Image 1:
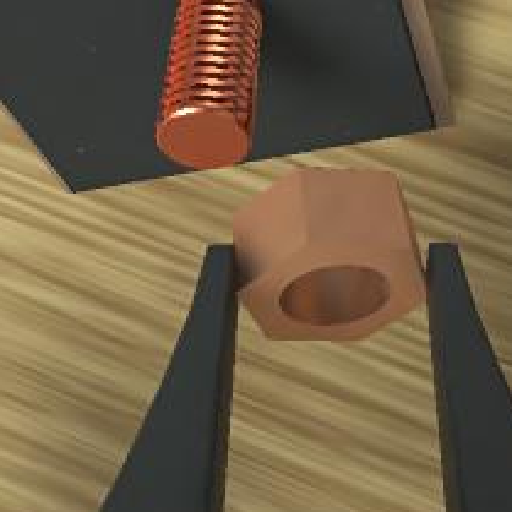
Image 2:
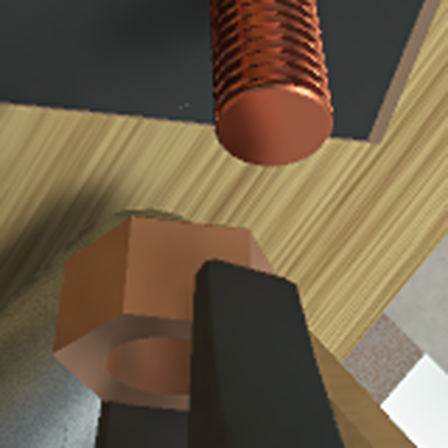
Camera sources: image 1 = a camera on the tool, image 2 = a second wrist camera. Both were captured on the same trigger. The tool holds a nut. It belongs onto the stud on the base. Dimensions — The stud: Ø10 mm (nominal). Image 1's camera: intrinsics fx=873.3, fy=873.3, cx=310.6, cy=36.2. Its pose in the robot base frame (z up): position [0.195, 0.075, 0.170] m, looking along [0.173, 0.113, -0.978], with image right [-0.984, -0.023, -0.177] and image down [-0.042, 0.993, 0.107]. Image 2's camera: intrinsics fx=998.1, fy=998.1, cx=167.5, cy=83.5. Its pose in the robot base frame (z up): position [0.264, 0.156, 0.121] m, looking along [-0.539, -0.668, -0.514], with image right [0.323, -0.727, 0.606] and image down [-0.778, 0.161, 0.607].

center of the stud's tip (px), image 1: x=203, y=141
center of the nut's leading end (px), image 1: x=324, y=218
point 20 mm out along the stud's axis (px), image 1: x=180, y=325
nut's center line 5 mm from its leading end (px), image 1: x=331, y=262
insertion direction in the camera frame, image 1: [0.01, -0.69, 0.73]
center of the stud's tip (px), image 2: x=274, y=129
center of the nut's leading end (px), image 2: x=176, y=271
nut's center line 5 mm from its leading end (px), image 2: x=173, y=326
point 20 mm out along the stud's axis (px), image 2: x=294, y=344
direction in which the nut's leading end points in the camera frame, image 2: [0.05, -0.76, 0.65]
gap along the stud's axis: 7 mm
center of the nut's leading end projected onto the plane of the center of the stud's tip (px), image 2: x=176, y=206
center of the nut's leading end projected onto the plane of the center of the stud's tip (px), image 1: x=324, y=162
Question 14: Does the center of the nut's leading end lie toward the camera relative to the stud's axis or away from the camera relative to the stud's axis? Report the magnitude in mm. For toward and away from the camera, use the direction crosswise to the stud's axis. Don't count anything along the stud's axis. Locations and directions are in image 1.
away, 2 mm
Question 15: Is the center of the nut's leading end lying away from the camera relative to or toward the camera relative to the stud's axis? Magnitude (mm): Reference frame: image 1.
away, 2 mm
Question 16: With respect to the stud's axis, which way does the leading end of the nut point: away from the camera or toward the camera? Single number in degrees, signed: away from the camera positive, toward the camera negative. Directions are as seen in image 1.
1
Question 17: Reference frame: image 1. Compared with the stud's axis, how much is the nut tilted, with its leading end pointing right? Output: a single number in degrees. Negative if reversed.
-7
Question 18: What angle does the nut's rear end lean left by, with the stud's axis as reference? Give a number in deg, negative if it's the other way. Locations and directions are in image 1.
-7
